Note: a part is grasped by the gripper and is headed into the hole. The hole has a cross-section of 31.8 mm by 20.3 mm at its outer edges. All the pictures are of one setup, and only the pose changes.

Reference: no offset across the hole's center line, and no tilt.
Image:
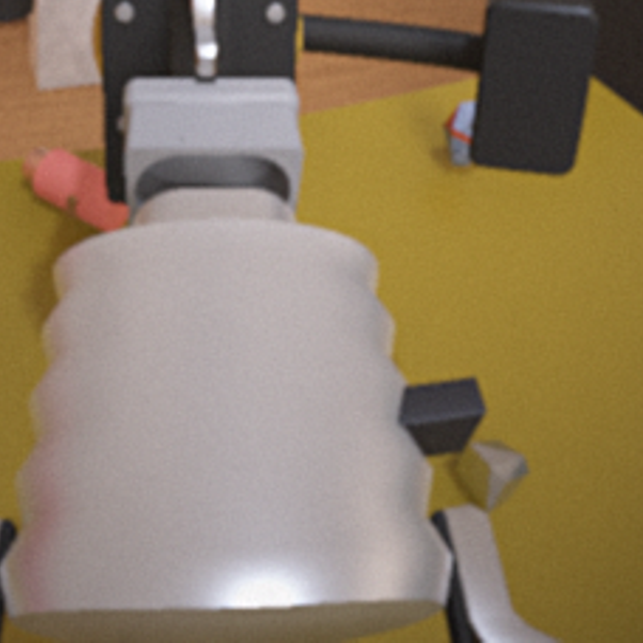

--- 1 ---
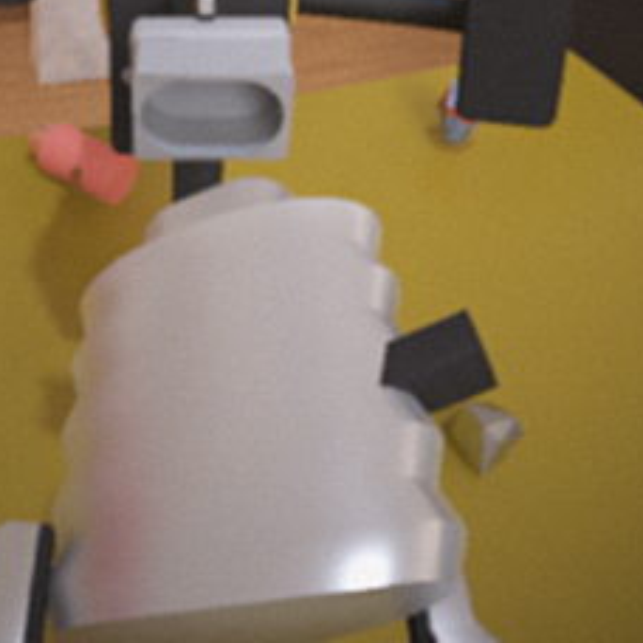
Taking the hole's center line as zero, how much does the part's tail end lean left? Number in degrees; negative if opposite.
0
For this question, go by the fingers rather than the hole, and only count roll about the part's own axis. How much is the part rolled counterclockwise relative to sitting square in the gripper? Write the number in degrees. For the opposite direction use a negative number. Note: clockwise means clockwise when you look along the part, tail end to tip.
30

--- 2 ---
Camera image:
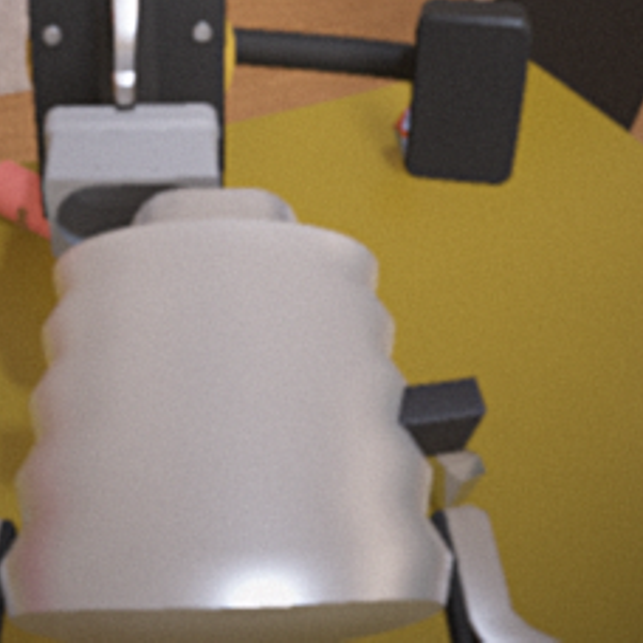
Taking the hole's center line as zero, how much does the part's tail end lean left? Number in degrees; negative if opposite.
4
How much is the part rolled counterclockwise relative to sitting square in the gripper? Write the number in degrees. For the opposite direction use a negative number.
0

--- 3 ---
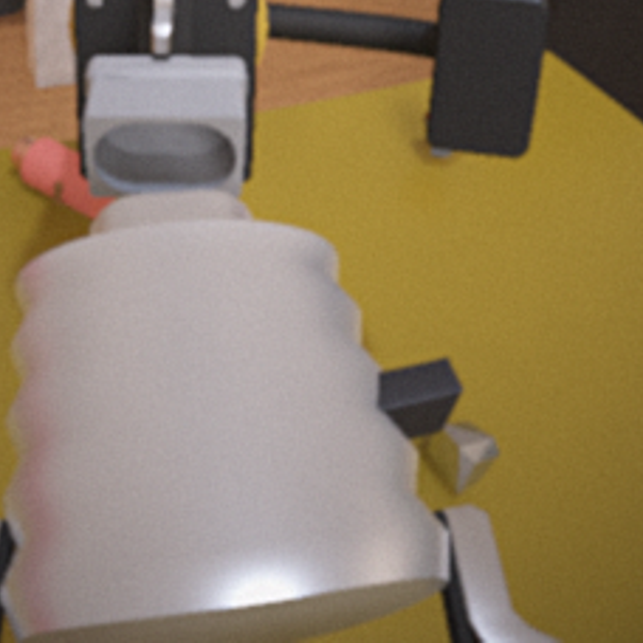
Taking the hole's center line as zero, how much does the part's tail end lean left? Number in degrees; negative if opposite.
-7
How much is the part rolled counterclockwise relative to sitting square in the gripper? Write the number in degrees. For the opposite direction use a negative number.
0

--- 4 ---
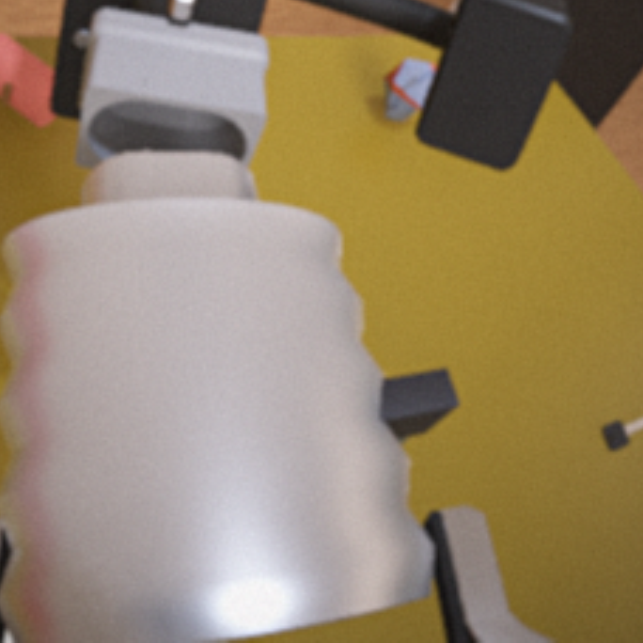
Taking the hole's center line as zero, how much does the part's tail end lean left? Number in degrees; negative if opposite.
-9
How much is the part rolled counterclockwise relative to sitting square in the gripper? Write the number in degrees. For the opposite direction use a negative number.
-10

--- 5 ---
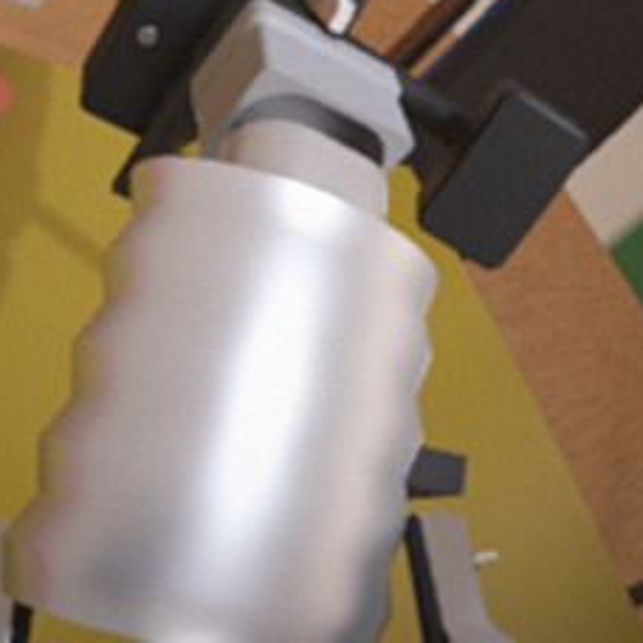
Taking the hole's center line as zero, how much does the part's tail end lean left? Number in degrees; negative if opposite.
17
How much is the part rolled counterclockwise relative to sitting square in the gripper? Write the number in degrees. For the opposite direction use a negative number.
-29

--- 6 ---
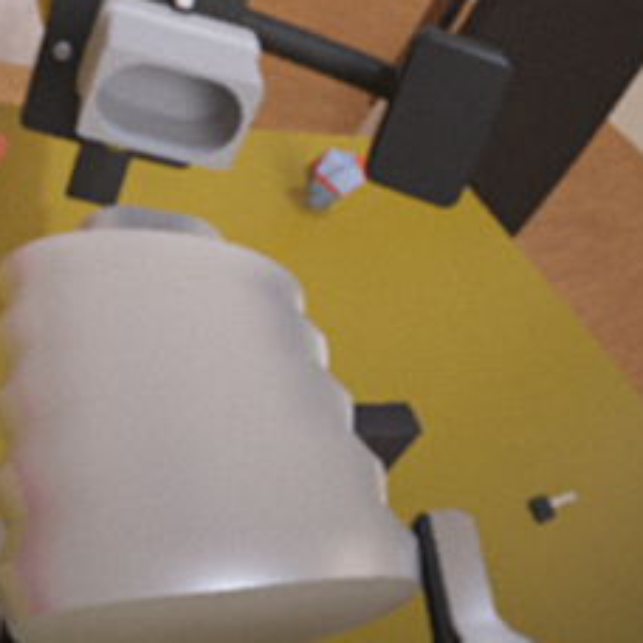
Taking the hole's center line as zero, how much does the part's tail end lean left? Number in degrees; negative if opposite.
-7
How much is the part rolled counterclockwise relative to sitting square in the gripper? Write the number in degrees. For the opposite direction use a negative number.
-19

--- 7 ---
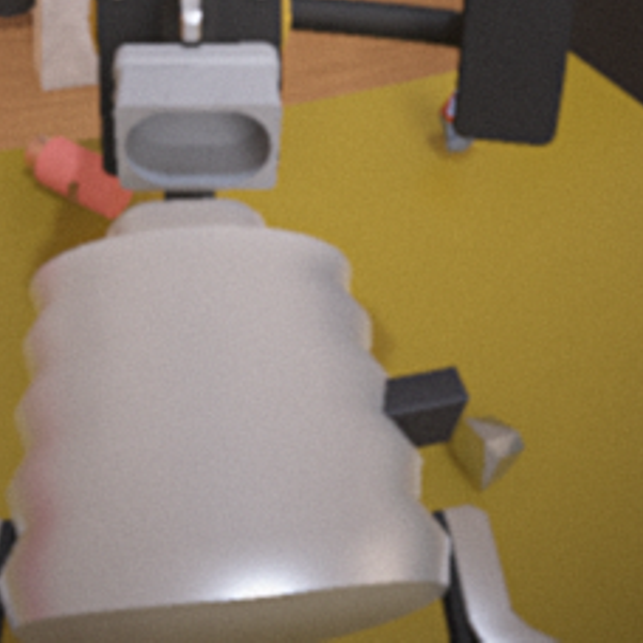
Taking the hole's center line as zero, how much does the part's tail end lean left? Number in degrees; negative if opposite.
-5
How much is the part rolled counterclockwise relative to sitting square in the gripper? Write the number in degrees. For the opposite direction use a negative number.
0
